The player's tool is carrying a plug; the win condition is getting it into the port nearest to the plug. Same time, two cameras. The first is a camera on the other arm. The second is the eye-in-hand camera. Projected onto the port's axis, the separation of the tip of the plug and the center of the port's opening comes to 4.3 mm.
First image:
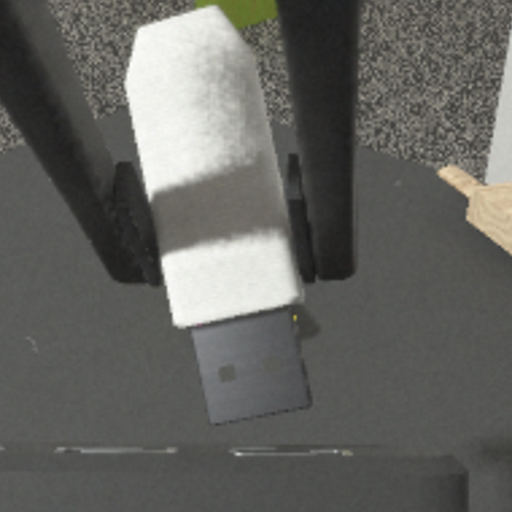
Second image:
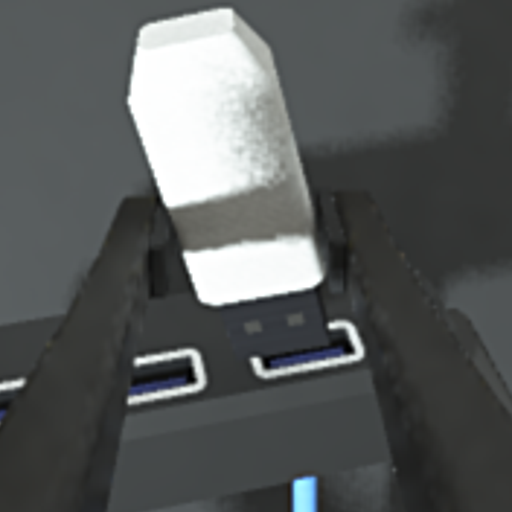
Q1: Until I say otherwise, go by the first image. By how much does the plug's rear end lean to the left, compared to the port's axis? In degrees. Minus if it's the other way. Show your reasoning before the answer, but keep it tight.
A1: Tip at (261, 416)
30 mm back along its center line: (210, 167)
If it were straight, that would be at (263, 161)
The difference has a component of 52.8 px to the left
At about 8.49 px/mm, that's 52.8 / 8.49 = 6.2 mm
Its rear end leans asin(6.2 / 30) = 12° that way, so its tip points to the right
Answer: 12
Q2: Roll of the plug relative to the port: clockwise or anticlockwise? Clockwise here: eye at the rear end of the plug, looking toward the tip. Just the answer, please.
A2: clockwise
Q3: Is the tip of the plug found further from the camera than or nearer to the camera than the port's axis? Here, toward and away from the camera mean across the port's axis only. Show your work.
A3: The first image: tip at (261, 416), port at (289, 451)
The second image: tip at (283, 340), port at (305, 348)
Let g be the gap along the axis, d the offset away from the first image's camera, and s the offset to the right in the first image
s ≈ -3.3 mm
In the first image it looks 4.2 mm out along the axis: 1.0 g + 0.07 d = 4.2
In the second image it looks 1.0 mm out along the axis: 0.68 g + 0.72 d + 0.14 s = 1.0
Solving: g = 4.3 mm, d = -2.1 mm
Answer: nearer
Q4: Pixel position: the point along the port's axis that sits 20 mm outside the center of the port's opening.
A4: (290, 284)
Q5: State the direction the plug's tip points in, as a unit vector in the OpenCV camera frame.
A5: [0.20, 0.98, -0.03]
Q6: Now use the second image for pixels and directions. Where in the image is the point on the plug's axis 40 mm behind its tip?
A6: (204, 88)
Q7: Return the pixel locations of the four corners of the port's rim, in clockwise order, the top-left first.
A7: (254, 343), (345, 326), (357, 354), (263, 372)
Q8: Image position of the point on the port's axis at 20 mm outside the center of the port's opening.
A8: (306, 230)
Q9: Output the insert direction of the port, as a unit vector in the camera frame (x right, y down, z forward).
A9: [0.03, 0.87, 0.49]
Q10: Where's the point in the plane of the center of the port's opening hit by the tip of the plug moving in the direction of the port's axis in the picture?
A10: (283, 364)
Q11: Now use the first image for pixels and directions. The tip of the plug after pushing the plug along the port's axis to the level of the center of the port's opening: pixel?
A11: (261, 452)
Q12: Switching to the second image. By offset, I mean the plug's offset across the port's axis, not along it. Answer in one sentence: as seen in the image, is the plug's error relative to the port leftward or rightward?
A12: Its error is leftward.
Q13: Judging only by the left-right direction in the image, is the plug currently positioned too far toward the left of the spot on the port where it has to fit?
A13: Yes
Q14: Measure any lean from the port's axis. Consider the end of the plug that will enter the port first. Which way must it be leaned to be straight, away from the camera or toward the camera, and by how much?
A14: Toward the camera, 3°
